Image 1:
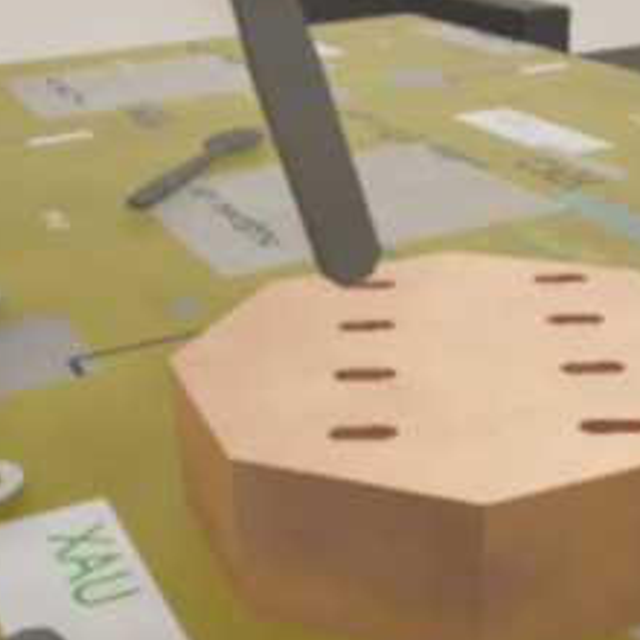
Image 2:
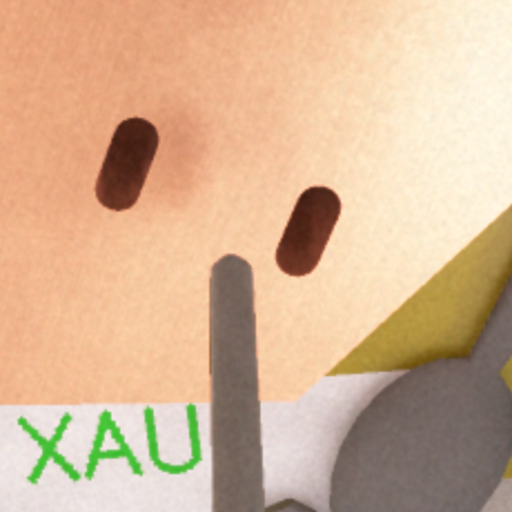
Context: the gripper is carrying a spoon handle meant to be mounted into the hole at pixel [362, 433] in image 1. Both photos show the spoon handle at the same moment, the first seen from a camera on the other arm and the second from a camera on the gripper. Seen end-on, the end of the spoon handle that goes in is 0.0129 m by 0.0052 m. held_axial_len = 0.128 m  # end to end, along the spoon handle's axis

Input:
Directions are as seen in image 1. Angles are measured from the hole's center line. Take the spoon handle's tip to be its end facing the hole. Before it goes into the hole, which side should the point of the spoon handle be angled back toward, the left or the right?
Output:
It should be angled back toward the left.
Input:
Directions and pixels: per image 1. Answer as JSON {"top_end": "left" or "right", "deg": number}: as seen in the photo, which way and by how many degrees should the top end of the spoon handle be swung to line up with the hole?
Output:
{"top_end": "right", "deg": 14}
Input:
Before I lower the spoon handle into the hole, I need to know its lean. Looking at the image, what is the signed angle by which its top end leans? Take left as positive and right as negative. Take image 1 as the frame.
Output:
14°
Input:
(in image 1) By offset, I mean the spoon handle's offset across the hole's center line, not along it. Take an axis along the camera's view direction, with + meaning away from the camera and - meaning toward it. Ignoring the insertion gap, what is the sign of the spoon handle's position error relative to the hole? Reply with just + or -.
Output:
+
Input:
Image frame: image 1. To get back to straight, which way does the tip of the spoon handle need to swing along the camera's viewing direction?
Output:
Toward the camera
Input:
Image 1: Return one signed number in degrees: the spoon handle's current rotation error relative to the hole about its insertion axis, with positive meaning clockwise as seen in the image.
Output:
-20
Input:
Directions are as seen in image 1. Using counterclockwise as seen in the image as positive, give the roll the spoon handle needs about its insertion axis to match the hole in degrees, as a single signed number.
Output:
-20
